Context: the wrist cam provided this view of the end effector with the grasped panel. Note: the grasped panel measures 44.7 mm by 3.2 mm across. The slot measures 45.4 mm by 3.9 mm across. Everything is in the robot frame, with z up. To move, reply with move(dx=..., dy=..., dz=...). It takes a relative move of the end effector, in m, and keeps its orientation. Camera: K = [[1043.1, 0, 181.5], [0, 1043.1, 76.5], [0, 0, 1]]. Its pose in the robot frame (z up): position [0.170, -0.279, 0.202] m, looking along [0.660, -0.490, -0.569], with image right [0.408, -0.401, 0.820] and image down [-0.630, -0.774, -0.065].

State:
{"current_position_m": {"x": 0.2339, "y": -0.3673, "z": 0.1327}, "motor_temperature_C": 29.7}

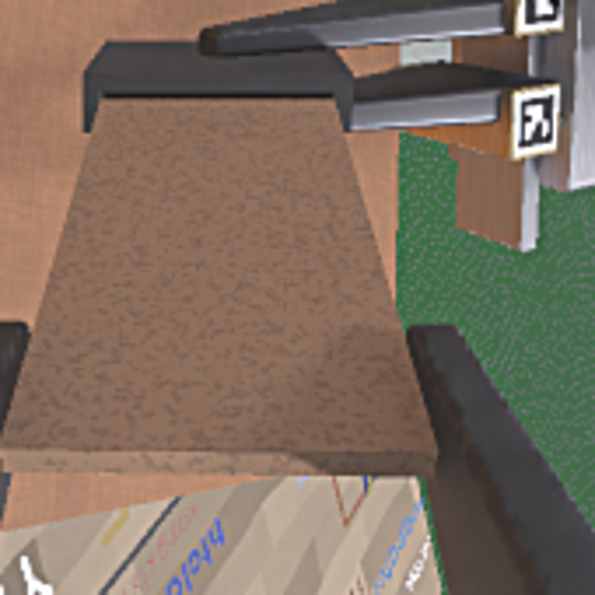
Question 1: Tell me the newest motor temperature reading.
29.7 C
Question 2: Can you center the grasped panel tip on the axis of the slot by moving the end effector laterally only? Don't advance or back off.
move(dx=-0.0002, dy=-0.0003, dz=-0.0001)
